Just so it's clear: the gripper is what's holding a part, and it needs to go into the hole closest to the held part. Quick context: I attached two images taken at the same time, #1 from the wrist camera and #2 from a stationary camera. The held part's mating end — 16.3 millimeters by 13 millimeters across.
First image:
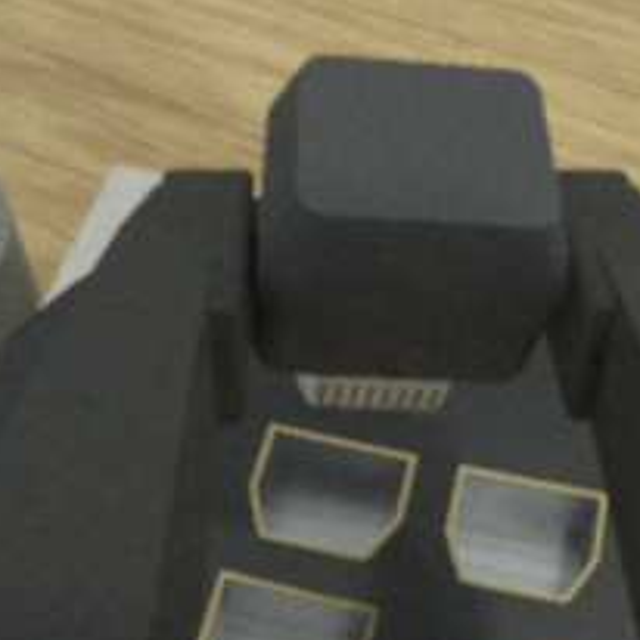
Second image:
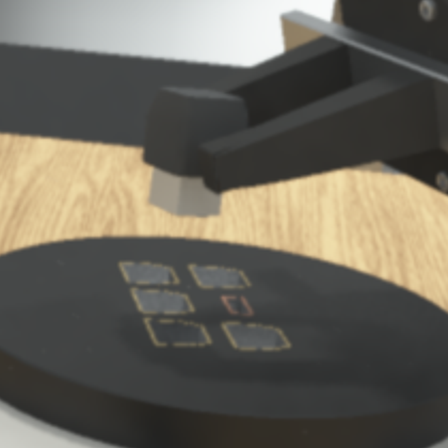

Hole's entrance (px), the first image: [328, 493]
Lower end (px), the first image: [372, 346]
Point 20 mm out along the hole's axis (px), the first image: [328, 406]
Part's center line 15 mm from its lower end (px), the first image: [397, 251]
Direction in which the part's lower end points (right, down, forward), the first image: [-0.10, 0.60, 0.80]
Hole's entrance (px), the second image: [178, 332]
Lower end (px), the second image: [185, 210]
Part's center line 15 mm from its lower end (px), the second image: [193, 150]
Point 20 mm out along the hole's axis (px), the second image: [187, 257]
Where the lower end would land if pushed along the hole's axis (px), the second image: [171, 327]
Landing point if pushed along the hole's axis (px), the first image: [361, 492]

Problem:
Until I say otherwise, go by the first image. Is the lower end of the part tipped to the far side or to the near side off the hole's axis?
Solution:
Far side

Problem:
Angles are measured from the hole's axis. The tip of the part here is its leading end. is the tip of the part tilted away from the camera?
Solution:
yes

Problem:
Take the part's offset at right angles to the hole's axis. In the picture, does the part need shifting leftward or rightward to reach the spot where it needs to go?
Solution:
It needs shifting leftward.

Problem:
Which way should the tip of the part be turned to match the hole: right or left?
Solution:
Right

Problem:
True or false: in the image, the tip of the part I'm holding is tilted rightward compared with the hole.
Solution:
False

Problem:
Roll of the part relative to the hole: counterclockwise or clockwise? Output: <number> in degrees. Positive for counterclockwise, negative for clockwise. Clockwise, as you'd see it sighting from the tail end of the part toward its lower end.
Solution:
15
